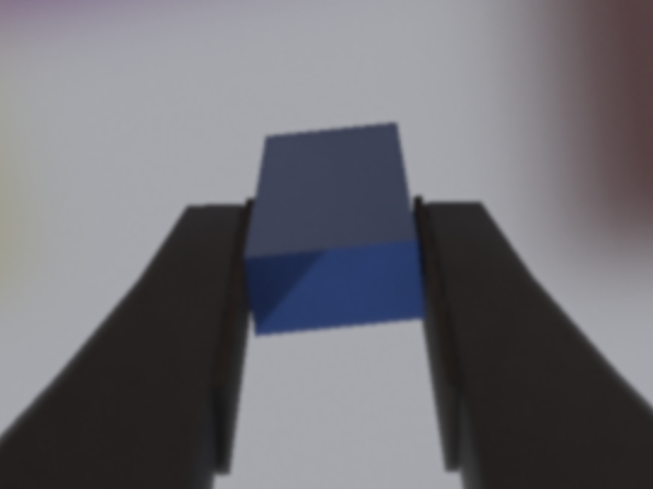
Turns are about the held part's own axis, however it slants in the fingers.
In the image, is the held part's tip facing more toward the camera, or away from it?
Away

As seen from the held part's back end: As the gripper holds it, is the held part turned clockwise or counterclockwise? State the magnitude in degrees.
6° counterclockwise

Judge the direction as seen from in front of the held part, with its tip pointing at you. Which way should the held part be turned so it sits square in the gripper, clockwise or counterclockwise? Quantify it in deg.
6° counterclockwise
